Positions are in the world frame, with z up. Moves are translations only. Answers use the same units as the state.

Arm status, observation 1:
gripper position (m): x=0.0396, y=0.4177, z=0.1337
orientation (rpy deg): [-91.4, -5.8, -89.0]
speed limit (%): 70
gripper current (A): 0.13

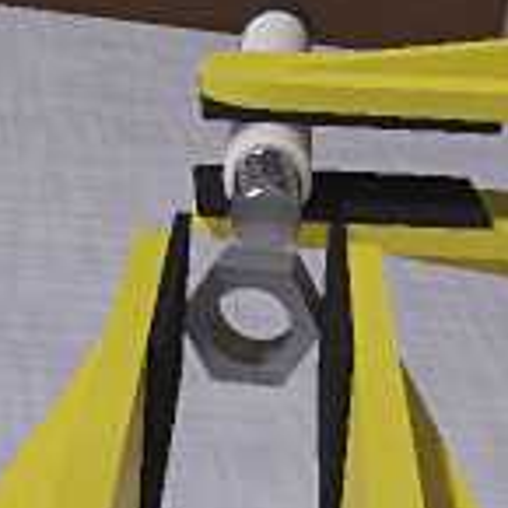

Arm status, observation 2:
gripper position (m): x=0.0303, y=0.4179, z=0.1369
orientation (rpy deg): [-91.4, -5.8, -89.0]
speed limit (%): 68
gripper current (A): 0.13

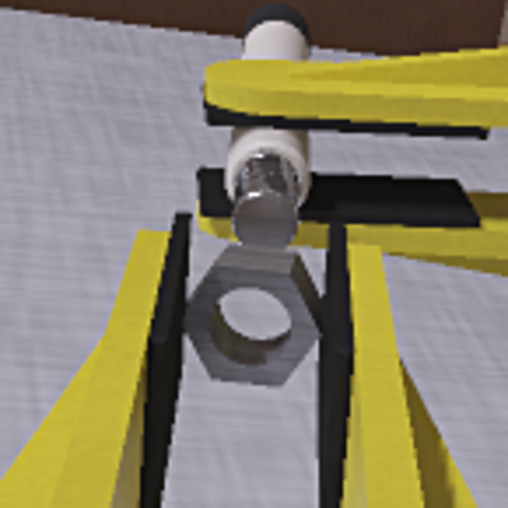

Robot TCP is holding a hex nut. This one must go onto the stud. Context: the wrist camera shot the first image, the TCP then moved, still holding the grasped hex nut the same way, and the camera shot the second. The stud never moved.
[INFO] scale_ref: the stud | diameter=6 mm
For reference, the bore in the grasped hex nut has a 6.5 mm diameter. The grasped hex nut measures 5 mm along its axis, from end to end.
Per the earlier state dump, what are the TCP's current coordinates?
x=0.0303, y=0.4179, z=0.1369
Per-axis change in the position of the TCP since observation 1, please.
x=-0.0093, y=0.0002, z=0.0032
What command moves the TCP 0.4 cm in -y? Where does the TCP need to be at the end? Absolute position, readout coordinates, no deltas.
x=0.0303, y=0.4139, z=0.1369
